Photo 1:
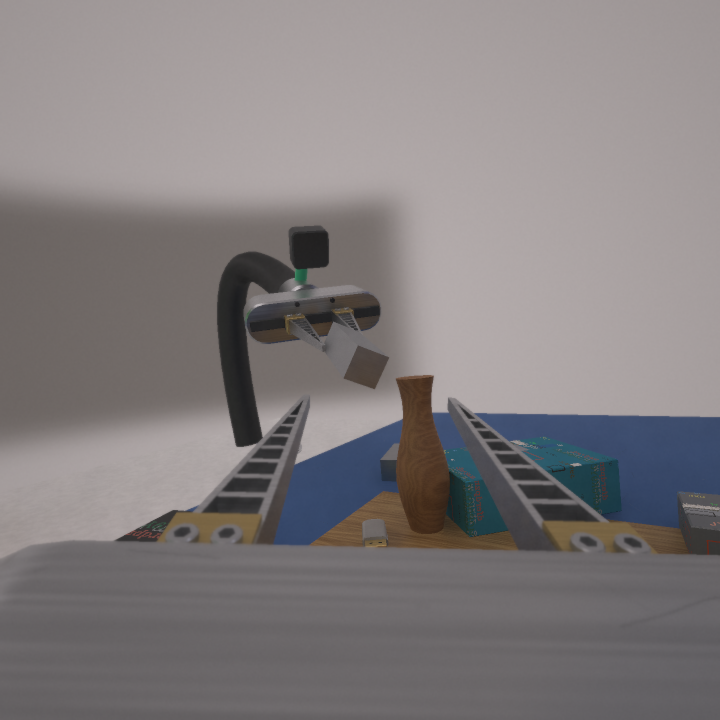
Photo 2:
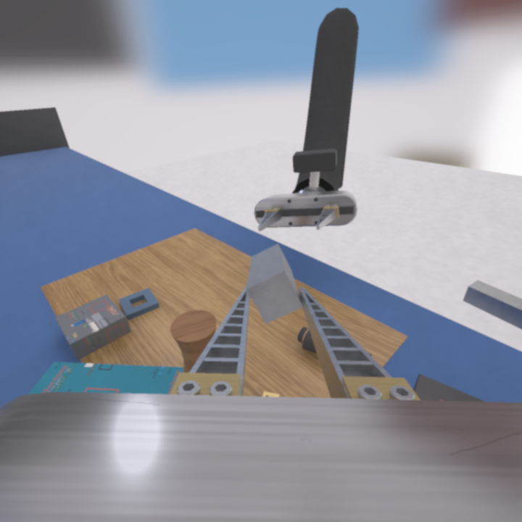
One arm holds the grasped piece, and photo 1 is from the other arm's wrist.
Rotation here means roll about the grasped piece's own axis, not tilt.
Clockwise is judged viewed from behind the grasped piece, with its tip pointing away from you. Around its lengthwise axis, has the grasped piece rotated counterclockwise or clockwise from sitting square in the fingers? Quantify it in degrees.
28 degrees counterclockwise
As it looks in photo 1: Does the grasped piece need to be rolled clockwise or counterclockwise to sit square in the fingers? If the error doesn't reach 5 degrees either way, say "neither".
Counterclockwise
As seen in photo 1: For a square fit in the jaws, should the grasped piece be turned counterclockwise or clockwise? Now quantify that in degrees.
28 degrees counterclockwise
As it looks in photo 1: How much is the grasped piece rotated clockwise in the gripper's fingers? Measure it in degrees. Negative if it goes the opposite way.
28
